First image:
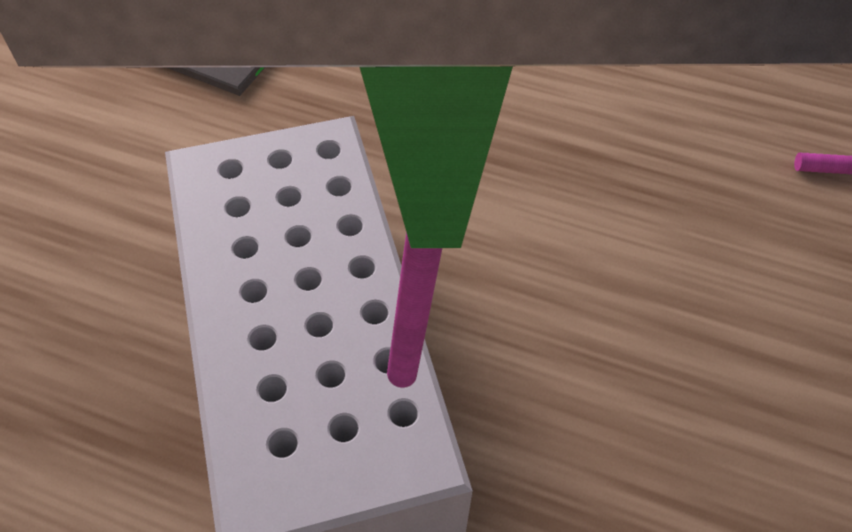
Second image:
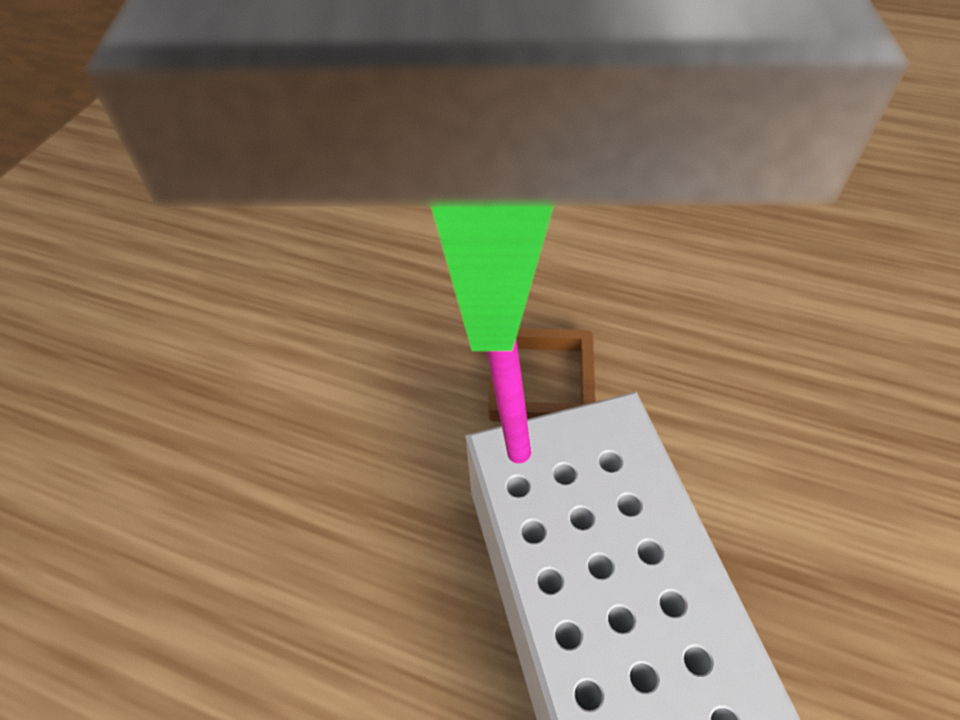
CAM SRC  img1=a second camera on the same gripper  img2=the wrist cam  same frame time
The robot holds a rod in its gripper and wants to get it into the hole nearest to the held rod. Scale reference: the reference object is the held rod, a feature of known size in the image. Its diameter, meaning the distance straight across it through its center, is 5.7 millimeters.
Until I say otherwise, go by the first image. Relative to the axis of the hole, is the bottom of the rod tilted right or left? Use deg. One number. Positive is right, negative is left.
-5.2
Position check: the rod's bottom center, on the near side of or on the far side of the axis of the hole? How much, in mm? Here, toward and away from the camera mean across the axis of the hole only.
Near side, 0.1 mm
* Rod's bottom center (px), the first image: x=402, y=374
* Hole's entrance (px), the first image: x=403, y=413
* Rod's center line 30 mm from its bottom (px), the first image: x=416, y=287
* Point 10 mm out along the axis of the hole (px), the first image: x=402, y=391
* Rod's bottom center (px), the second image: x=519, y=452
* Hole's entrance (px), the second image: x=518, y=486
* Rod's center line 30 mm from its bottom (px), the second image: x=507, y=382
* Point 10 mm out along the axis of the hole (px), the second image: x=518, y=468
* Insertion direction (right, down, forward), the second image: [0.04, 0.59, 0.80]
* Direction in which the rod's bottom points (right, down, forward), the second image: [0.12, 0.58, 0.81]
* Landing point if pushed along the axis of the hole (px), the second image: x=518, y=485
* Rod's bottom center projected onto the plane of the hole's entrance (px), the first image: x=403, y=413
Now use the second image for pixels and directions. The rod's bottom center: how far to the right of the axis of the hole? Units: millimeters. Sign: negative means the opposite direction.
0.1
